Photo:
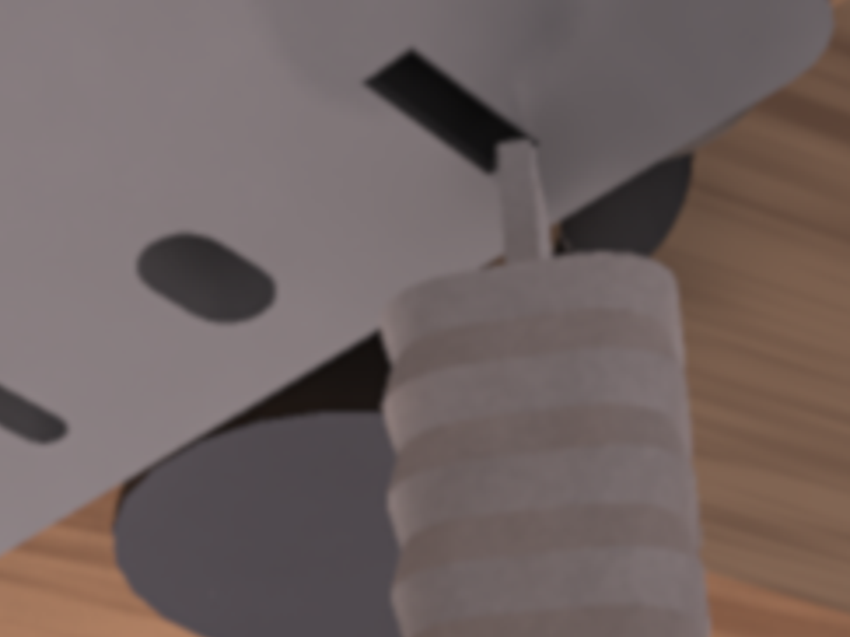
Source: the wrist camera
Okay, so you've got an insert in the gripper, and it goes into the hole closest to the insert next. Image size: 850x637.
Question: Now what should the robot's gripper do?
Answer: Tilt the insert's back end 11 deg nearer to the camera, pivoting on its tip. Turn it 32 deg anticlockwise, as seen from its back end. Shift the insert 5 mm to the left and 6 mm nearer to the camera. Then slide it straight in.
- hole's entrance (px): (451, 113)
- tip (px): (523, 180)
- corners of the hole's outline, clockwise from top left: (372, 82), (410, 55), (528, 143), (489, 168)
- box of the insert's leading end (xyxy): [498, 138, 546, 219]
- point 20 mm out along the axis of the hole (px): (459, 344)
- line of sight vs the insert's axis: 59 deg
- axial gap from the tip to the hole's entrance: 1 mm
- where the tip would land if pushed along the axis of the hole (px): (522, 167)
